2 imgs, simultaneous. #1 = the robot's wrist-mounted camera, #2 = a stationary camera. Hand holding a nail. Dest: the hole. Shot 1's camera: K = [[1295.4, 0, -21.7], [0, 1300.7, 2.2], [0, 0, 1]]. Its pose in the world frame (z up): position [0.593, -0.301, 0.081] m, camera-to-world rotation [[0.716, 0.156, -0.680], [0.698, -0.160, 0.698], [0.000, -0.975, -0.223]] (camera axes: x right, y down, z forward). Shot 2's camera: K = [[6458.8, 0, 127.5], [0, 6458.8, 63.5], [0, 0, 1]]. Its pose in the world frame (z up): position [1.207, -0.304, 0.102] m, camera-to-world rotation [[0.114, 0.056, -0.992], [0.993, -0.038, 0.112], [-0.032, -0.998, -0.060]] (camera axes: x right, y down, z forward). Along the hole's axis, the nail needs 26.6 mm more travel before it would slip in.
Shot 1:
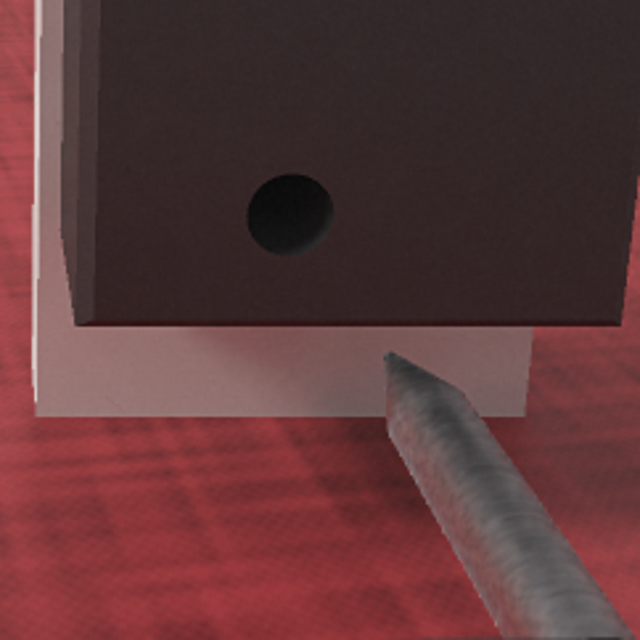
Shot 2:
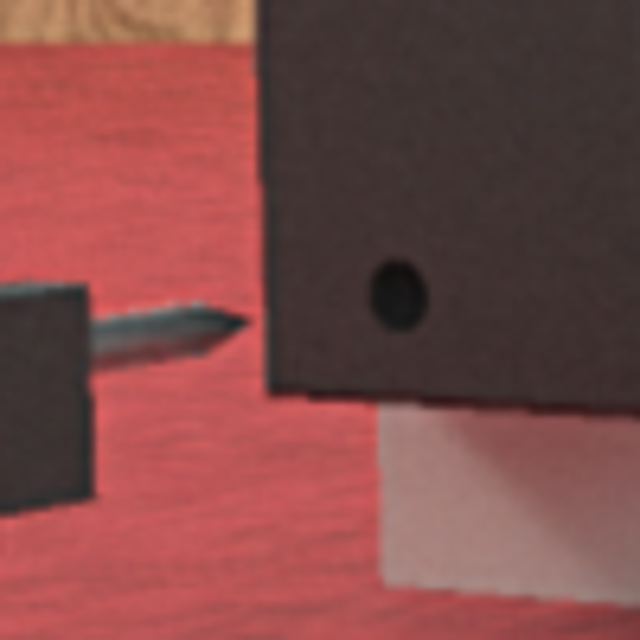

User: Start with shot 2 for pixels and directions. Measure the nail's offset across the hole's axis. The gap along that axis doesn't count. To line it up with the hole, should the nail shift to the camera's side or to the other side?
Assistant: the other side
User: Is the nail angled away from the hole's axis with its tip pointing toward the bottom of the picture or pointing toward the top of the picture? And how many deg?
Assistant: 0 degrees
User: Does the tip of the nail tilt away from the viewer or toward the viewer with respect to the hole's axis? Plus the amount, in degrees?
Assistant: 0 degrees
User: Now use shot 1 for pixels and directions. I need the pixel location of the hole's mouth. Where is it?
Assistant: [290, 215]
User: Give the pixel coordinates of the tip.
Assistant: [389, 356]
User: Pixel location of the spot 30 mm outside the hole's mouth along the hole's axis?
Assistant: [390, 379]
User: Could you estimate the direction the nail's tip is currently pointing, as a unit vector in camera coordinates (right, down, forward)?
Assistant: [0.00, -0.22, 0.97]
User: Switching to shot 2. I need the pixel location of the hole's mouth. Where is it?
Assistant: [398, 295]
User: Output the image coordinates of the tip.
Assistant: [250, 321]
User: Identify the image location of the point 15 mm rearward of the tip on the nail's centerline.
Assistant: [158, 336]
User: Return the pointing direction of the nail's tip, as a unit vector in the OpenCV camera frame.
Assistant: [0.63, -0.07, 0.77]
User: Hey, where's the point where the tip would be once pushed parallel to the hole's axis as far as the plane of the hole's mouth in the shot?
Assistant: [405, 296]
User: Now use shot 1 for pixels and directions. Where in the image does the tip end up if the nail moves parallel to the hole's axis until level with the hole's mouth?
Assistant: [301, 216]
